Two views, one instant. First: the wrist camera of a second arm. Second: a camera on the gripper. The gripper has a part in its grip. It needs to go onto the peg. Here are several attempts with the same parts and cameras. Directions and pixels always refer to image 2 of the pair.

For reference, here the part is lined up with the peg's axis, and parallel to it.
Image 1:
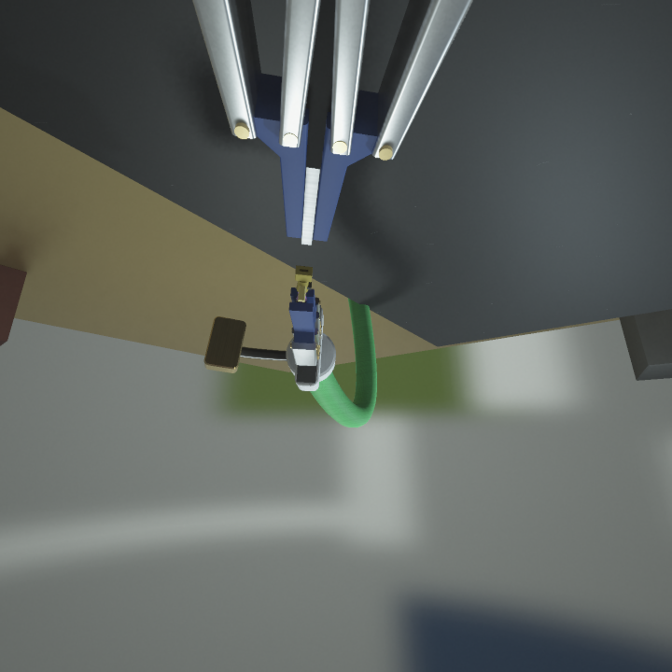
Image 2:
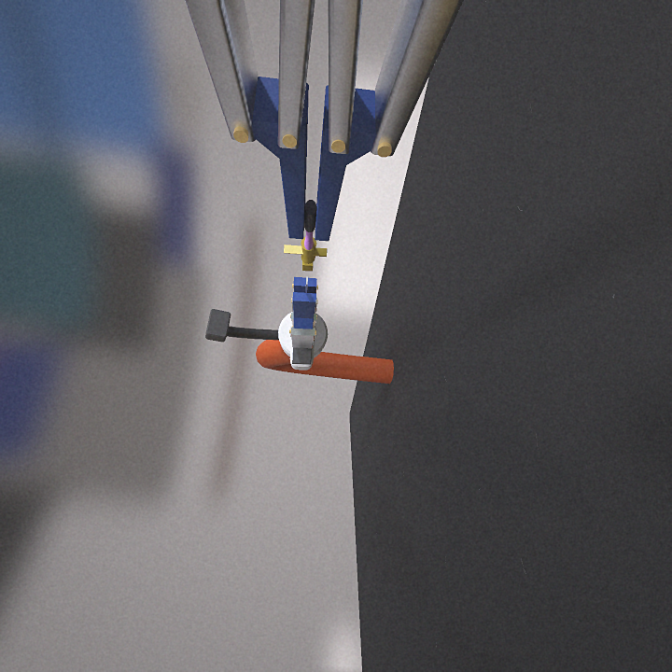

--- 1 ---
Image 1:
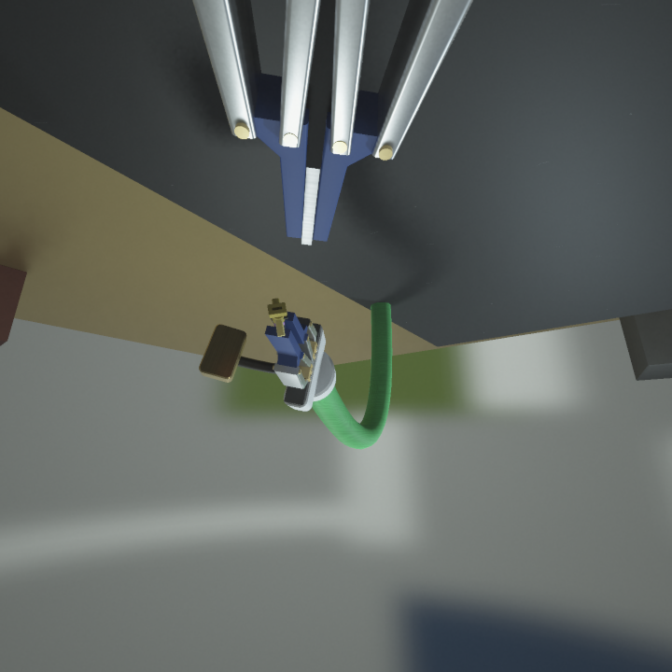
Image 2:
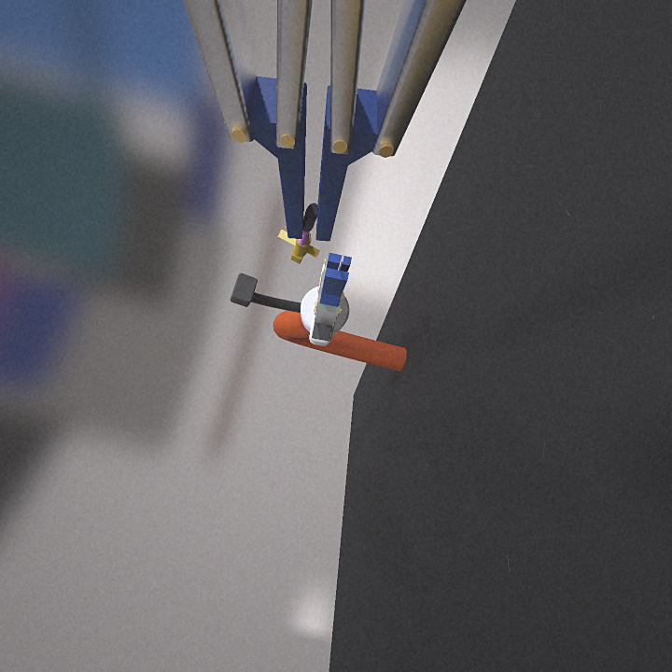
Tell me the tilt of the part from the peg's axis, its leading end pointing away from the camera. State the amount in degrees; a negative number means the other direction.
1
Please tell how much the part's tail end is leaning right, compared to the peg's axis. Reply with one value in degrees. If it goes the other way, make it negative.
7
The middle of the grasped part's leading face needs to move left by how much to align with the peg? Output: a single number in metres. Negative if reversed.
-0.0303
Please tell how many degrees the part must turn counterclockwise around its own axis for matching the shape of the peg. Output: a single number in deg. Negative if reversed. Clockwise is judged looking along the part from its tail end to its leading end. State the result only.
15
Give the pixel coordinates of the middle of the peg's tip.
x=342, y=258
